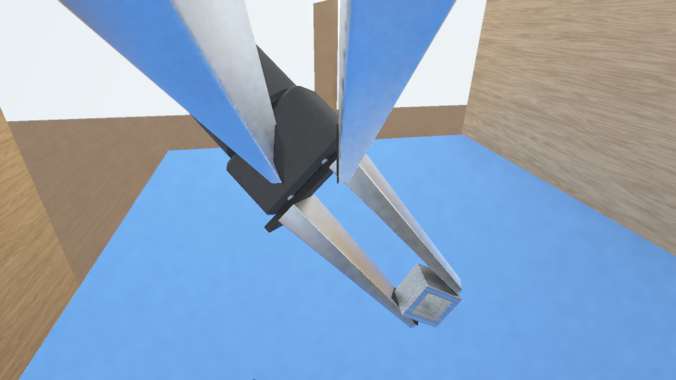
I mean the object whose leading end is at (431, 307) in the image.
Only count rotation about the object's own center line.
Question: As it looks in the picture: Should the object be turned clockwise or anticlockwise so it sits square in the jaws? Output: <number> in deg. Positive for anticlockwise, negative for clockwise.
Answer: -14
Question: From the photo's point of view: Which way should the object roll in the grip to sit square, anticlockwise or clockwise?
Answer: clockwise
